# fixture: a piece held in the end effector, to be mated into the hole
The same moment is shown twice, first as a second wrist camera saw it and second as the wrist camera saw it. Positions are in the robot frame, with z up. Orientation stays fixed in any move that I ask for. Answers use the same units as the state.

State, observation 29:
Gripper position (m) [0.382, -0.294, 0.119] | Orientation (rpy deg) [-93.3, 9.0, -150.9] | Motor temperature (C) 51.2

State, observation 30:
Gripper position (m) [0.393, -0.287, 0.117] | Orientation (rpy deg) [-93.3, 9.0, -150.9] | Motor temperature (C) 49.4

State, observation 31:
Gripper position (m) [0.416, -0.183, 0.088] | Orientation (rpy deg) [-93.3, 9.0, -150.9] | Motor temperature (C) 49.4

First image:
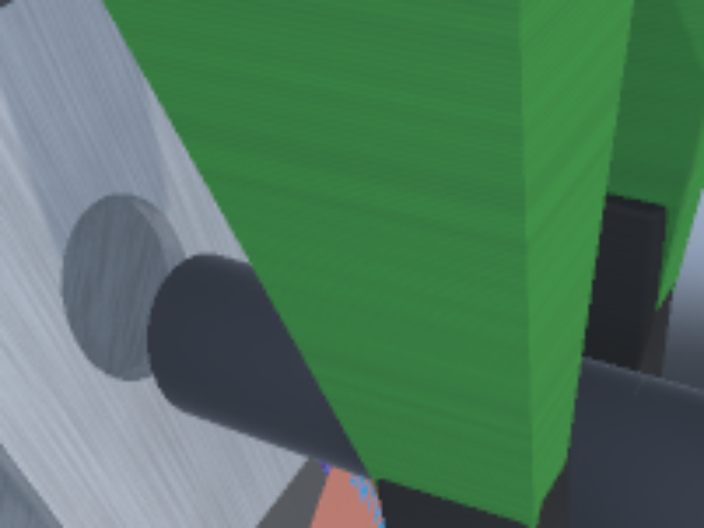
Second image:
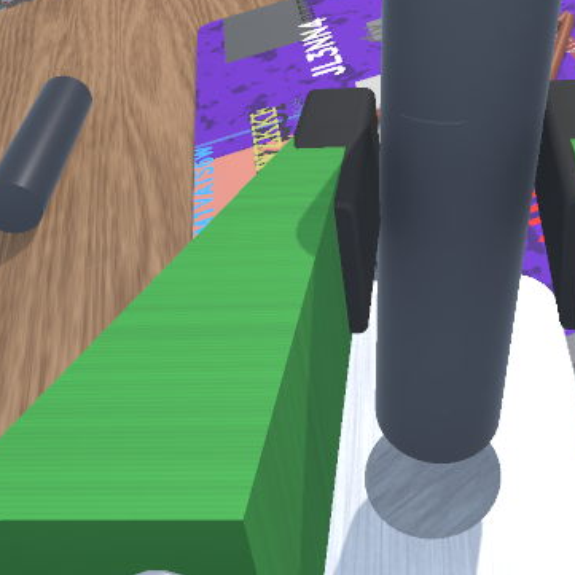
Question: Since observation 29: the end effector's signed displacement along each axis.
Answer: [0.034, 0.111, -0.031]
